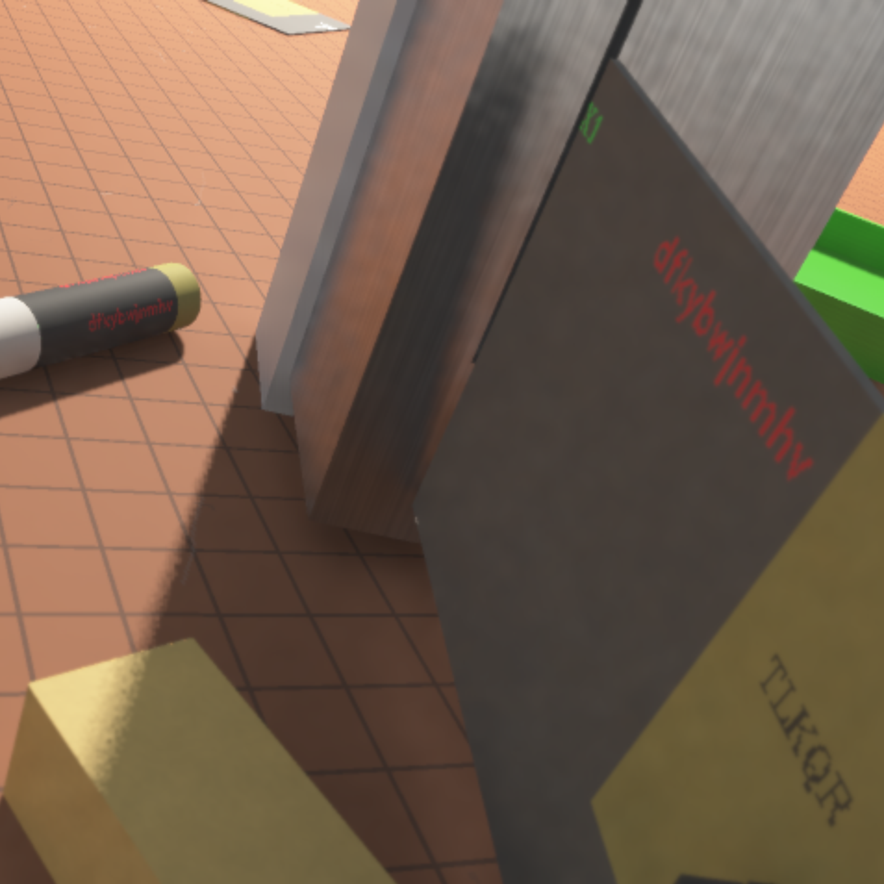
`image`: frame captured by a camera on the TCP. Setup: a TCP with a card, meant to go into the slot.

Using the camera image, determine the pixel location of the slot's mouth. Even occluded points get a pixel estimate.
[581, 123]

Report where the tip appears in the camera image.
[500, 313]

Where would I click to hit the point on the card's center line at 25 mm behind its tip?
[565, 475]

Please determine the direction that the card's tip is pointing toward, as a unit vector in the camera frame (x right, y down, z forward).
[-0.02, -0.65, 0.76]

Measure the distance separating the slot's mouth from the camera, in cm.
12.2 cm

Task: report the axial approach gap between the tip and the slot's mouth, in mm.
4.9 mm

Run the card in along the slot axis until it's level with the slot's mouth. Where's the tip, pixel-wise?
[490, 293]

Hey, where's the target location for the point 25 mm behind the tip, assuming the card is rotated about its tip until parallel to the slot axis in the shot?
[566, 442]

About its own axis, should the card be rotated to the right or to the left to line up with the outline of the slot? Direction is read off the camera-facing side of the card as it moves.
right

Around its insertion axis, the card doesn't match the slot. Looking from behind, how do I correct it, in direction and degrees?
Clockwise by 3°

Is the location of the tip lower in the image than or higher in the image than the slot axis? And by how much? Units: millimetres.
lower, 18.0 mm

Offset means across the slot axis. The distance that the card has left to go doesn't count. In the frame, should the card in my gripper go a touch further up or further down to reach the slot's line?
up

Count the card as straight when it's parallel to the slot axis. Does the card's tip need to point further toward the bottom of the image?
Yes

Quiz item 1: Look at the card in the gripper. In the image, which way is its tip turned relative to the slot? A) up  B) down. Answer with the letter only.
A
